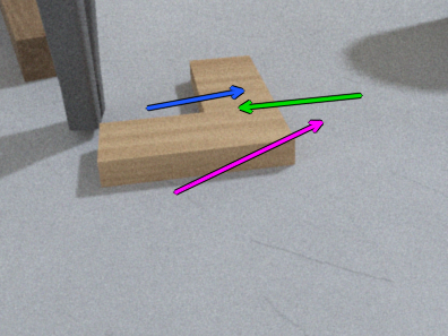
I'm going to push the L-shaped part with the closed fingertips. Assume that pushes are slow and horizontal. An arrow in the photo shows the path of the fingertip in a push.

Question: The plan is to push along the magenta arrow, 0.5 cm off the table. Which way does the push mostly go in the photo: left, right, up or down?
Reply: right

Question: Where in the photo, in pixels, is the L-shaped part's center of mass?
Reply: [211, 118]

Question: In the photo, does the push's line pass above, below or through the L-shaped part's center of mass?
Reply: Below it

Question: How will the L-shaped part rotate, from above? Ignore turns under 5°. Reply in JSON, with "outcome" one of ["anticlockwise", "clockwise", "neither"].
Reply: {"outcome": "anticlockwise"}
